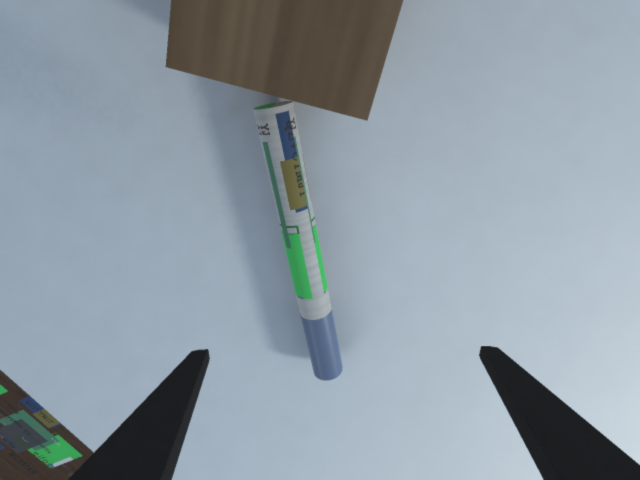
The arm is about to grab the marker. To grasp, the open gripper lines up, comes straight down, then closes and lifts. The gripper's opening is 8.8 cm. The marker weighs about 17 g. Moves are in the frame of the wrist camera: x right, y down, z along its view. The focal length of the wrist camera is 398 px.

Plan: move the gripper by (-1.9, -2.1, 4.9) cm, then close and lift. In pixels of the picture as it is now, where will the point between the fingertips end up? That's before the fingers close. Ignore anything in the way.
(295, 274)

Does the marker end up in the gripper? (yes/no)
no
